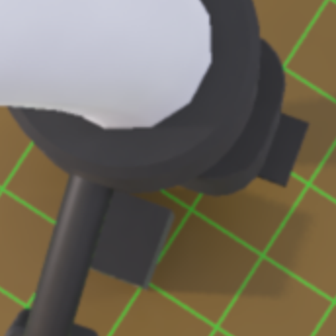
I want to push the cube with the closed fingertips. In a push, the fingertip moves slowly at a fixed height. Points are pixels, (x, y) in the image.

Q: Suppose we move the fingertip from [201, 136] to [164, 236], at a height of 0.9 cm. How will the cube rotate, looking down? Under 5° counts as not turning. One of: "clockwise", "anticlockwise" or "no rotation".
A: clockwise
